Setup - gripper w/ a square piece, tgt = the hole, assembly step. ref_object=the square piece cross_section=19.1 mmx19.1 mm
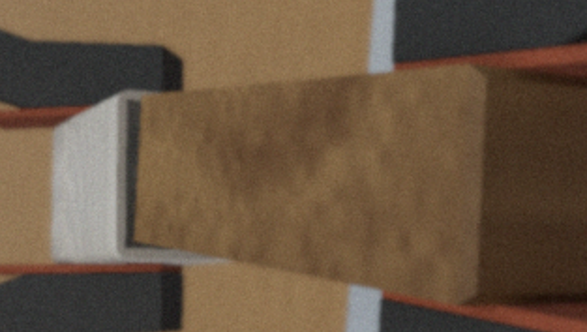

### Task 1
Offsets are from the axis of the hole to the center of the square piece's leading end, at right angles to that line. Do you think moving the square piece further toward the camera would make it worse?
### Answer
Yes
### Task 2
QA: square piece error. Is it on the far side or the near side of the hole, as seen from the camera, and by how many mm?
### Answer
Near side, 2 mm
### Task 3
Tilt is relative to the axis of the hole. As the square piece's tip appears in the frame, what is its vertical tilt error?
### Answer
Tip tilted up
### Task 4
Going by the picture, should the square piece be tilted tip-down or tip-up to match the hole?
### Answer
tip-down
